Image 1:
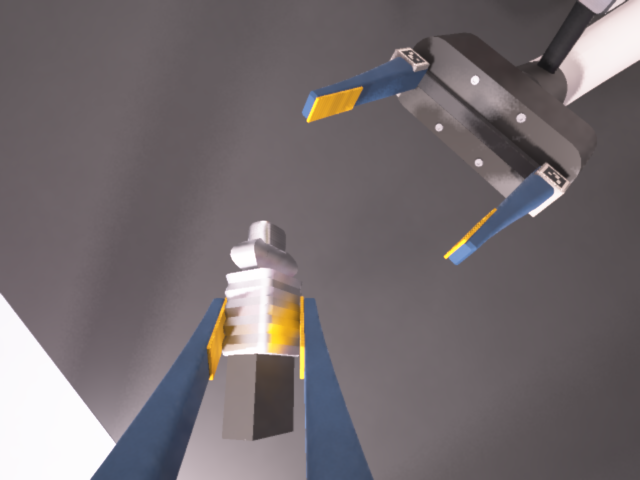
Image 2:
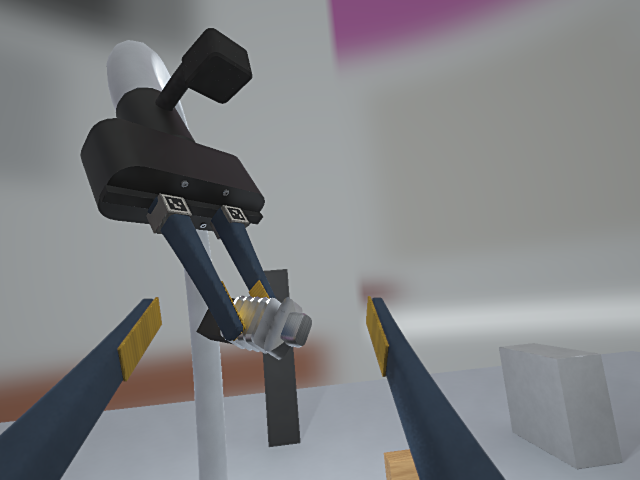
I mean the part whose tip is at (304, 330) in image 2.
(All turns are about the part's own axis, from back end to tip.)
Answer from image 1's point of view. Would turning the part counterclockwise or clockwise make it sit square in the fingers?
clockwise

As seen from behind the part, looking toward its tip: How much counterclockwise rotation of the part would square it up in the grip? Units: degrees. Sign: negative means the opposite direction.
-31
